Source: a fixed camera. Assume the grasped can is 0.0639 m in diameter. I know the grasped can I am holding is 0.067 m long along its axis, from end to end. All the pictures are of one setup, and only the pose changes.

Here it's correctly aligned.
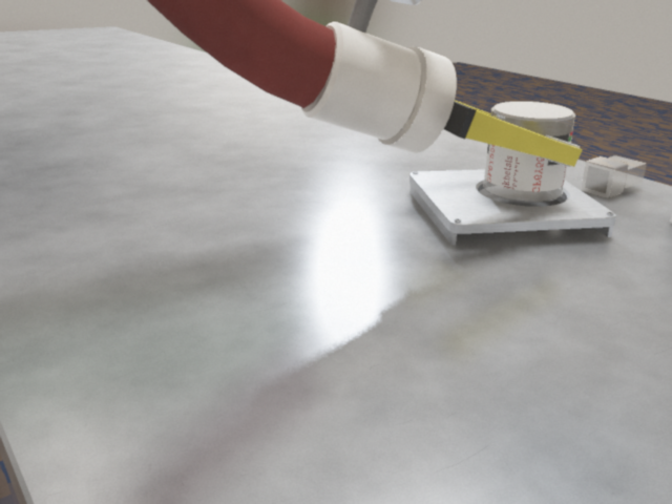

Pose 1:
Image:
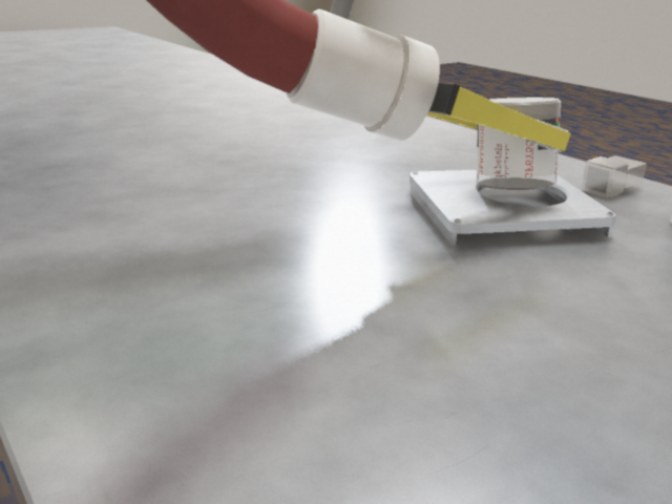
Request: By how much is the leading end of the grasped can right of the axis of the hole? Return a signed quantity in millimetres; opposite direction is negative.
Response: -5.7
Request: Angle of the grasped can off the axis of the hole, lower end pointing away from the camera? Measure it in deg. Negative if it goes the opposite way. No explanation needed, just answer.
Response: -8
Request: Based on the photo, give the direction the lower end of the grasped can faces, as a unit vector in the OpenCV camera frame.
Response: [0.04, 0.96, 0.26]

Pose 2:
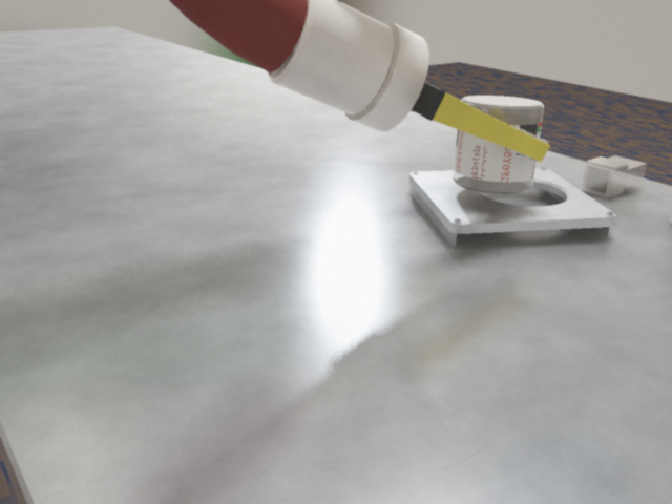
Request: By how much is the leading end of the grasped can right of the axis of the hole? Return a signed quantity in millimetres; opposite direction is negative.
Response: -24.5
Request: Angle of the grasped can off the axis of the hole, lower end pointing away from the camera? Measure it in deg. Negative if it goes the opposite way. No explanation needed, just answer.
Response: -4
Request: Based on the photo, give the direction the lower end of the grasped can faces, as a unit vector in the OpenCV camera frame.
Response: [-0.04, 0.94, 0.34]

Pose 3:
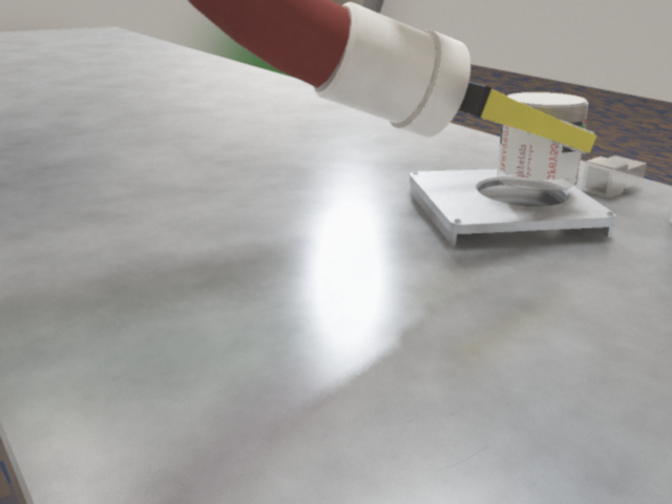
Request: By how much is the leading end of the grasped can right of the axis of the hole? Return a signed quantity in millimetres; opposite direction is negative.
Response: 10.0
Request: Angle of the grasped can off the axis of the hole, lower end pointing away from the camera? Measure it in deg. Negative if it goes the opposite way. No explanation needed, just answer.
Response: -2
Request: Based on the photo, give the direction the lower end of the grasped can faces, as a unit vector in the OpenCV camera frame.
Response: [0.00, 0.93, 0.37]

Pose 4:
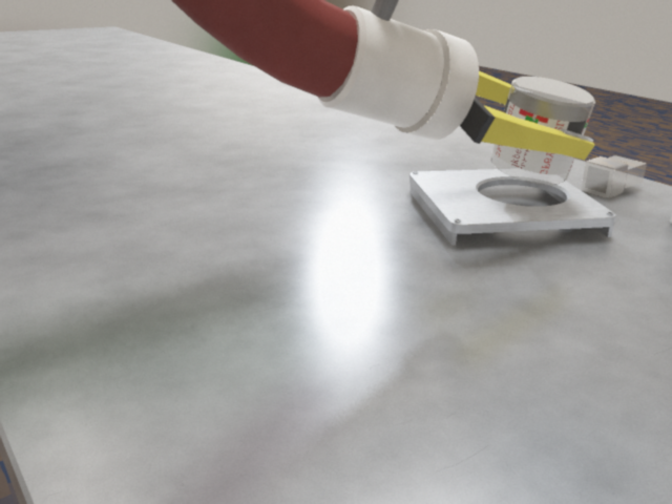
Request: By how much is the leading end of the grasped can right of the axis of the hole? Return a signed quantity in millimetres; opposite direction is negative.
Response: 2.3
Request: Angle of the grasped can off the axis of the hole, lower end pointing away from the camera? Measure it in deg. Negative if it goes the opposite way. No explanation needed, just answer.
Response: 5
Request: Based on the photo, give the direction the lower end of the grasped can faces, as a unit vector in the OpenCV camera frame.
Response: [-0.15, 0.84, 0.51]

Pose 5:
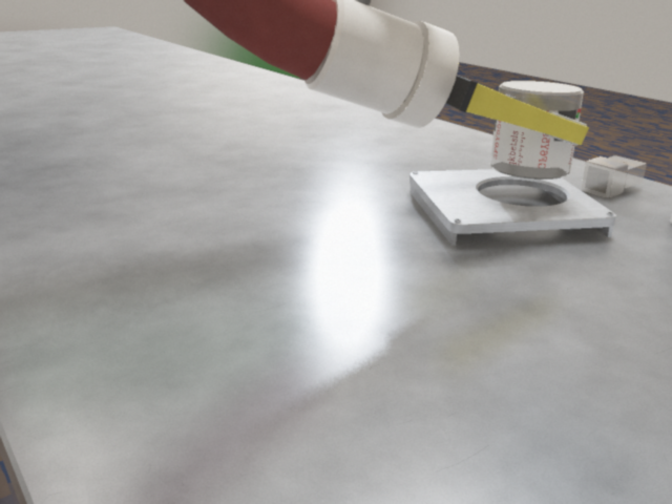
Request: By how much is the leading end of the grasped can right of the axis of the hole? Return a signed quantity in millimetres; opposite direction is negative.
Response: 3.3
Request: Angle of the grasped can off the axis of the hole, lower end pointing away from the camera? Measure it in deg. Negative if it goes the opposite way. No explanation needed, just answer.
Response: -3
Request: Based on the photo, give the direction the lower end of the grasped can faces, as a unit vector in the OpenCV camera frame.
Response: [-0.04, 0.93, 0.37]

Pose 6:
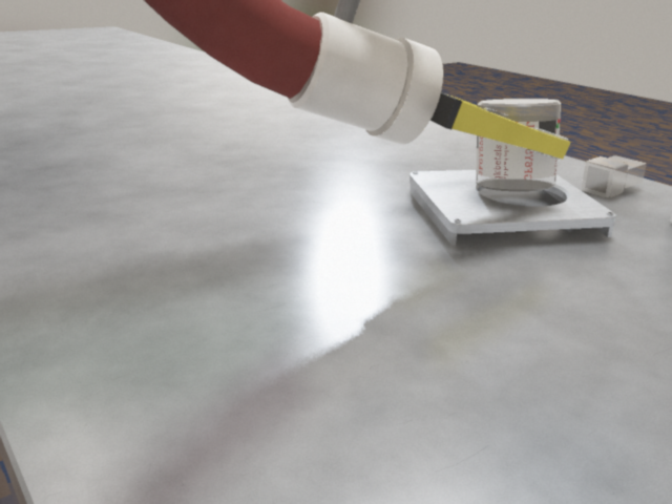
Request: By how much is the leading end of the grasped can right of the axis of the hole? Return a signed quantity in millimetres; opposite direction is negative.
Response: -6.2
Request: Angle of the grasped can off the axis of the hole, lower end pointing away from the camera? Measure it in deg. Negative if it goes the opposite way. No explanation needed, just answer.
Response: -7
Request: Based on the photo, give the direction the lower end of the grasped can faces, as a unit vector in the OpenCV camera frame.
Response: [0.03, 0.96, 0.27]

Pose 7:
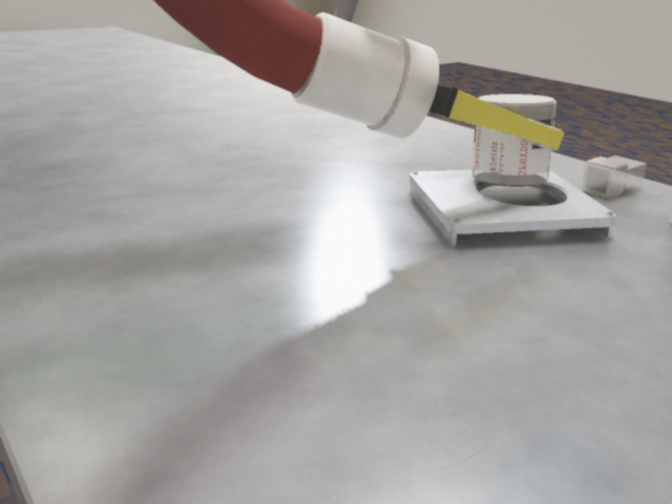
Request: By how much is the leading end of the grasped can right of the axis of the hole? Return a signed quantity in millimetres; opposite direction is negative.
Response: -11.4
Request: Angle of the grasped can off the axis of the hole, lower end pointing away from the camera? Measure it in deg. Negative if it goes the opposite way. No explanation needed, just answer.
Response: -4
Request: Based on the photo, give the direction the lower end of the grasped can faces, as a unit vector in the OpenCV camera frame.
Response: [0.01, 0.94, 0.33]
